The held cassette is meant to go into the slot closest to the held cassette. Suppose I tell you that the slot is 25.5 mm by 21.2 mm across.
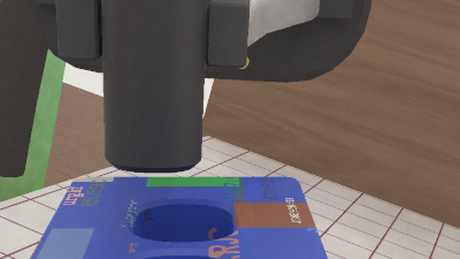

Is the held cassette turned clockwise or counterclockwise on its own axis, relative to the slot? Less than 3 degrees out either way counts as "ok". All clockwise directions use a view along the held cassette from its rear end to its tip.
Counterclockwise

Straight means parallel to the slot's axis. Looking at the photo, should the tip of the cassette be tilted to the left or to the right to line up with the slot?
To the right.

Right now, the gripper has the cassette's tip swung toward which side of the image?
Left

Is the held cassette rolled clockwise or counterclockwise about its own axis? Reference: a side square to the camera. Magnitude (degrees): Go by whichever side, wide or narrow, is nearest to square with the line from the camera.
Counterclockwise, 3 degrees

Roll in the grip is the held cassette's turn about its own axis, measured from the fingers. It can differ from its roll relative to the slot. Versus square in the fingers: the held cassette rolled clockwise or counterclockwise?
Counterclockwise
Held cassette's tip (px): (152, 158)
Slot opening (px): (184, 218)
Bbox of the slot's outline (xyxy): [133, 200, 233, 240]
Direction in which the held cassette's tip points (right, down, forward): [-0.04, 0.89, 0.44]

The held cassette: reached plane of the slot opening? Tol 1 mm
No
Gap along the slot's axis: 13.2 mm
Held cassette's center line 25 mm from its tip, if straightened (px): (147, 30)
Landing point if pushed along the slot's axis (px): (154, 219)
